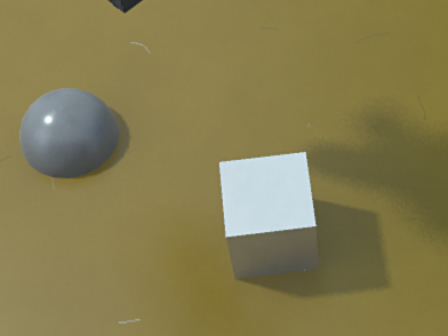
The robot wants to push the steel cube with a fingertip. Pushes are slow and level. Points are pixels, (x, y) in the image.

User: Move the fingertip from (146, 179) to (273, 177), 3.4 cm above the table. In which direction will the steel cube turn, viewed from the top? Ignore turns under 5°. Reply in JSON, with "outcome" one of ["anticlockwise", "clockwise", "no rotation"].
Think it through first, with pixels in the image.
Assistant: In the image, it goes mostly right.
The center of mass is at (269, 216). Projected to the push's height, it's at (267, 202).
The push's line passes above the center of mass.
Pushing right, above the center of mass, turns it clockwise.
Answer: {"outcome": "clockwise"}
